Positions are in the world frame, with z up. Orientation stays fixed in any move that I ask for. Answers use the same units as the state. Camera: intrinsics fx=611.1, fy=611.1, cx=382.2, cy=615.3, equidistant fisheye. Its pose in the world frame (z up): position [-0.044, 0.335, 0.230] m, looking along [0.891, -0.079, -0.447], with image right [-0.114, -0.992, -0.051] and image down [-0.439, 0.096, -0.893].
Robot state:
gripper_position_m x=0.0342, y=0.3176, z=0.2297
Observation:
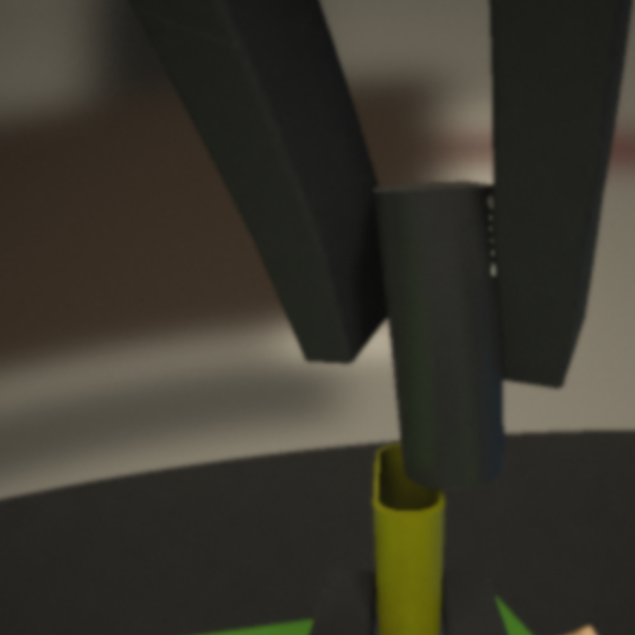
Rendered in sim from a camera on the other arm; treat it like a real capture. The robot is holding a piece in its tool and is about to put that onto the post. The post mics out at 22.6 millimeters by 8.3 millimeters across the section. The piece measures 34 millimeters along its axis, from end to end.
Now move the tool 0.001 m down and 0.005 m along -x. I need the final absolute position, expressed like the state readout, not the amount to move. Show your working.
Now at x=0.0342, y=0.3176, z=0.2297
Move by x=-0.0050, y=0.0000, z=-0.0010
x: 0.0342 - 0.0050 = 0.0292
y: 0.3176 + 0.0000 = 0.3176
z: 0.2297 - 0.0010 = 0.2287
So: x=0.0292, y=0.3176, z=0.2287
